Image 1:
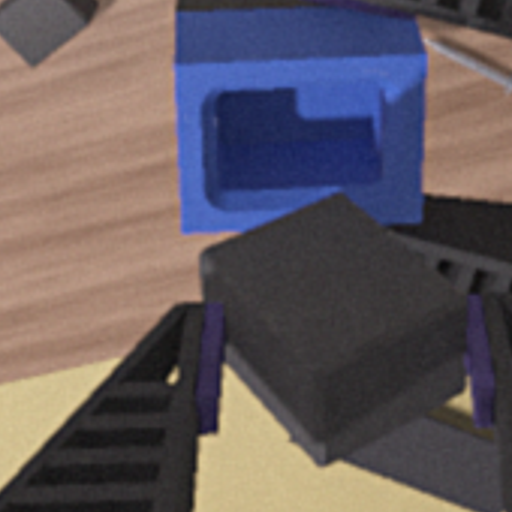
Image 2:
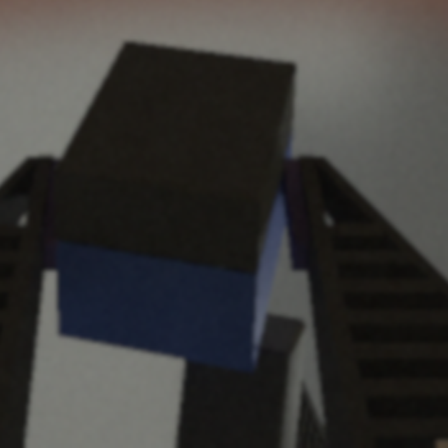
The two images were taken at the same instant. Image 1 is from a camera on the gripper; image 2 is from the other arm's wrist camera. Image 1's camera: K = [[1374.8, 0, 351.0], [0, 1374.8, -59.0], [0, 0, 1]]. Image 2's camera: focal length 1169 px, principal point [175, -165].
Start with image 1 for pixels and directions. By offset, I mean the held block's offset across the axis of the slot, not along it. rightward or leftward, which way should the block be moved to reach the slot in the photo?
rightward
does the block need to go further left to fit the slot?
no
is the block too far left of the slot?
yes
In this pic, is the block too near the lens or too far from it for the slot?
Too far
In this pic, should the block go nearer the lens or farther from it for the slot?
Nearer
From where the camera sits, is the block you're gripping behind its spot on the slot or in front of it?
Behind
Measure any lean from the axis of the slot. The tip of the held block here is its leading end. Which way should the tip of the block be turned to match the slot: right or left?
Right
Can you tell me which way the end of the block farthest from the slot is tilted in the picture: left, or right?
Right
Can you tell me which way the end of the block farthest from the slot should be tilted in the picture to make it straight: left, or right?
Left
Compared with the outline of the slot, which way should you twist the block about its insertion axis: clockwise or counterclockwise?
Twist it clockwise.
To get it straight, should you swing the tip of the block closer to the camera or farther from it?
farther
